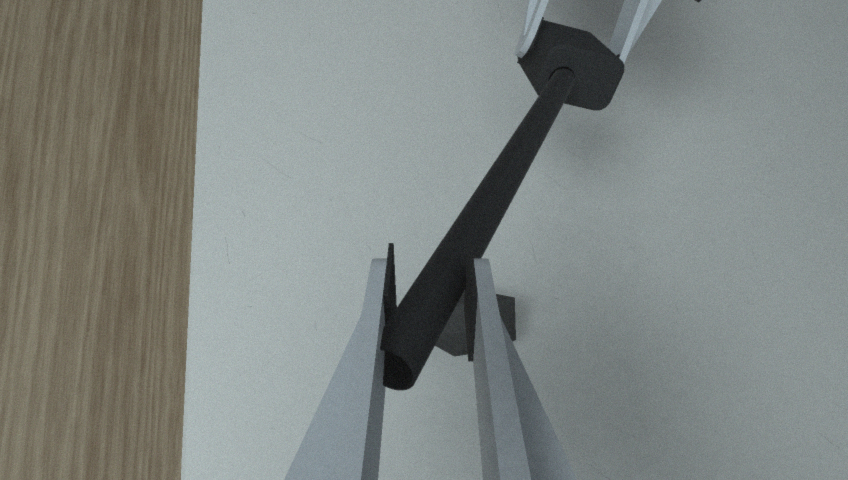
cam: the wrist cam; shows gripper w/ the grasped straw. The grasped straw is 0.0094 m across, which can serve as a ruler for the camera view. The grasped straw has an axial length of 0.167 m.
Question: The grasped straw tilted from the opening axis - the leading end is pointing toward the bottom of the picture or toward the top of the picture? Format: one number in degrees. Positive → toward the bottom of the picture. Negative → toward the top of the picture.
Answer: 2

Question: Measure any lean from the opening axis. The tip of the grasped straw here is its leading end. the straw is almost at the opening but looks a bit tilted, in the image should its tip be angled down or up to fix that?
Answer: its tip should be angled up.

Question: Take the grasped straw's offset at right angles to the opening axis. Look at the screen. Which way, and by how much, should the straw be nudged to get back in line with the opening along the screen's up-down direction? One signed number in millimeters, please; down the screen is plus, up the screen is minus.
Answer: +1.2 mm

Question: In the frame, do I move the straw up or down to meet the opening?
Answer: down

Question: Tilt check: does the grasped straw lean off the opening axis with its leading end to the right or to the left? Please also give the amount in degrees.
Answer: right, 24°

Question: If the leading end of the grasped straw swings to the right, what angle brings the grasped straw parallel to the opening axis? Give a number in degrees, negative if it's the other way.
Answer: -24
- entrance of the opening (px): (561, 79)
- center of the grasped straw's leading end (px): (563, 80)
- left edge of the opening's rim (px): (548, 79)
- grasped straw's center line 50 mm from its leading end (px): (537, 122)
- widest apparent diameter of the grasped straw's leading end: 24 px
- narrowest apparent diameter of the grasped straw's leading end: 23 px
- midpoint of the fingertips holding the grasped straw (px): (430, 275)
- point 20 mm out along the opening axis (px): (574, 97)
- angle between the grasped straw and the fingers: 21°
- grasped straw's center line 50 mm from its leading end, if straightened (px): (601, 131)
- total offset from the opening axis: 1.4 mm
